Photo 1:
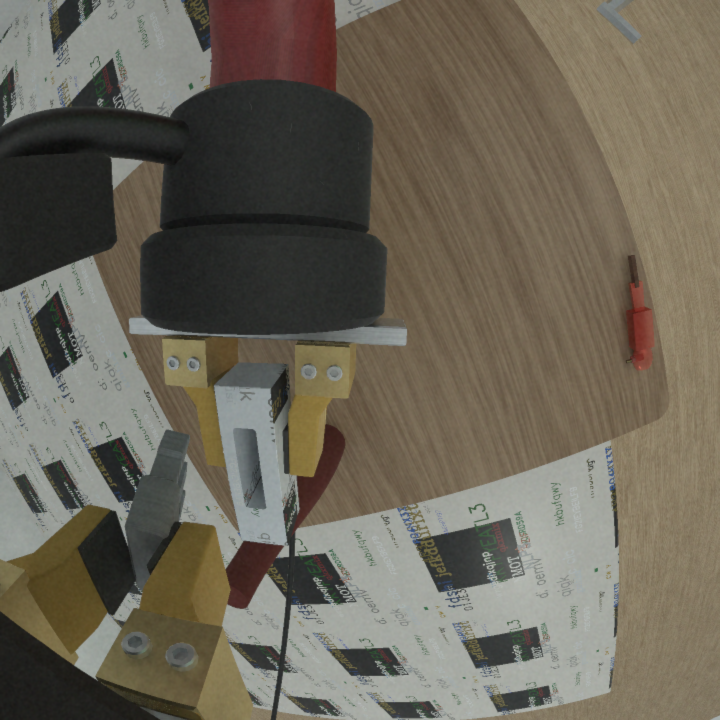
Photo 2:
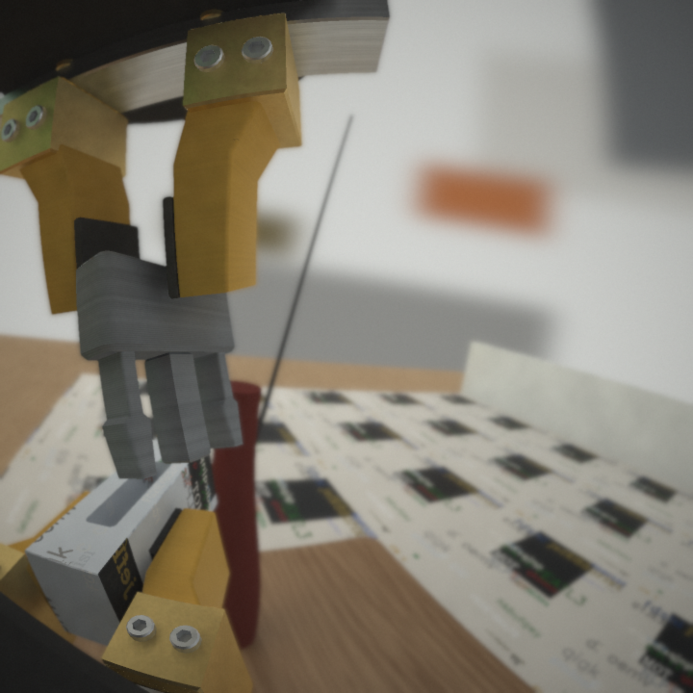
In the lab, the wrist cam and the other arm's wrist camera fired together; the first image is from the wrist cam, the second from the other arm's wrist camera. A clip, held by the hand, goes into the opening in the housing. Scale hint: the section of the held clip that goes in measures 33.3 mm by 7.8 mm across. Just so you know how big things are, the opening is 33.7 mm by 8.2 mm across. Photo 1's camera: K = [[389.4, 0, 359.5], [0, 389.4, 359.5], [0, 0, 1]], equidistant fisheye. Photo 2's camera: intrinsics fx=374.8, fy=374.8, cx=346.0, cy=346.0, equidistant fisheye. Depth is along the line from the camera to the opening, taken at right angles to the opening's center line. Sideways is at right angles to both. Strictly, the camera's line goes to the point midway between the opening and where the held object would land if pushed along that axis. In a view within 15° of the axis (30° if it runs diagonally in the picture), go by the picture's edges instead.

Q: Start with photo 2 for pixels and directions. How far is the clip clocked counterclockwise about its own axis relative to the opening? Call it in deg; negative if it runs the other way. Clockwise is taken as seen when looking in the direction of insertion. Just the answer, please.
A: -19
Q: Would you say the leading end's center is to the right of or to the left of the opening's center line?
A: Right
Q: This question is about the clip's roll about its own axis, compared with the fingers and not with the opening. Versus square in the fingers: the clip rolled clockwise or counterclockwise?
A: Clockwise
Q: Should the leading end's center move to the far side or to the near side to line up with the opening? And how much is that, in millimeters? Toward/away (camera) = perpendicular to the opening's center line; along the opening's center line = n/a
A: 17.8 mm to the far side
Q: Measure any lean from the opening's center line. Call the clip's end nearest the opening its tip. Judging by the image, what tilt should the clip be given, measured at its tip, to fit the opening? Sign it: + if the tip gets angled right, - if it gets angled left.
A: -3°
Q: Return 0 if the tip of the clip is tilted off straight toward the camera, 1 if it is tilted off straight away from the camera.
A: 0
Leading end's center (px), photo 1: (175, 465)
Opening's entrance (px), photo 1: (249, 471)
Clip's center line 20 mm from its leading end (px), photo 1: (162, 514)
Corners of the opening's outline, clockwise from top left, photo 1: (232, 427), (255, 429), (266, 509), (245, 507)
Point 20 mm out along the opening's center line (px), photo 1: (230, 507)
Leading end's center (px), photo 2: (187, 460)
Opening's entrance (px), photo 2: (132, 489)
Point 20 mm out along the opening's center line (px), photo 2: (118, 411)
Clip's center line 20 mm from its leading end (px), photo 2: (168, 360)
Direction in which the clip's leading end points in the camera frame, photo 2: [0.20, 0.98, -0.08]
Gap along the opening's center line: 13.5 mm
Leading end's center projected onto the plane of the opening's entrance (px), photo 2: (197, 517)
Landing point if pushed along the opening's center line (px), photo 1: (192, 444)
